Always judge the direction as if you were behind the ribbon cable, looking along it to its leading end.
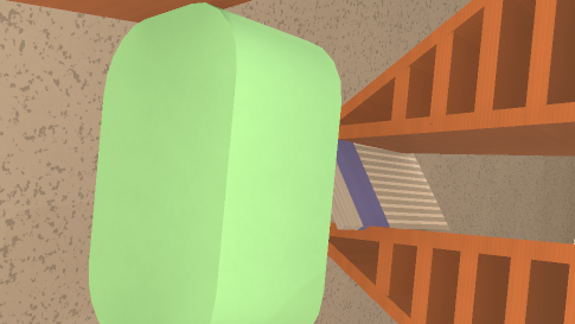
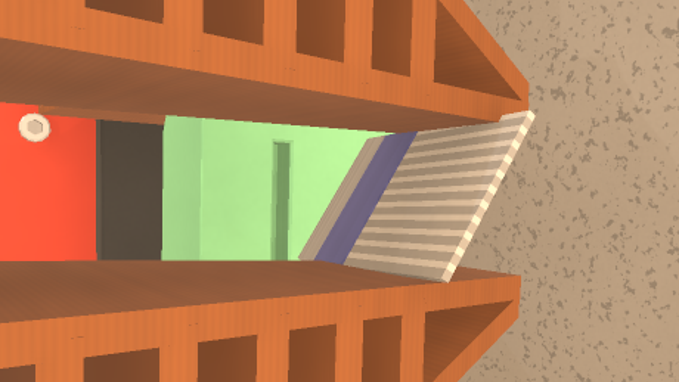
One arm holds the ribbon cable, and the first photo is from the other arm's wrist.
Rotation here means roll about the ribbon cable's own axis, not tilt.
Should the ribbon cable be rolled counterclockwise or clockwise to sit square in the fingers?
counterclockwise
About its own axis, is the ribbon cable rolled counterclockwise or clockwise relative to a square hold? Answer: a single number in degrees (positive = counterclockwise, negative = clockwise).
-31
